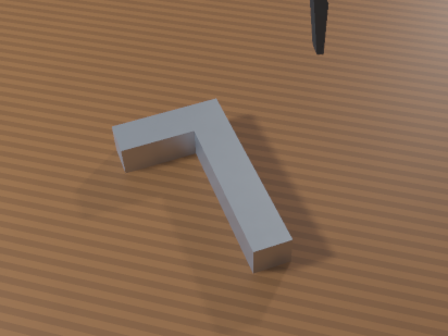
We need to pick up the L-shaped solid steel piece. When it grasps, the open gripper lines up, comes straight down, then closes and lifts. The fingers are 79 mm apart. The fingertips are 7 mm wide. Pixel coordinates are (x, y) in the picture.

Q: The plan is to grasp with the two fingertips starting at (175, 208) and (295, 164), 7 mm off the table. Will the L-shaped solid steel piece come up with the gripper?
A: Yes
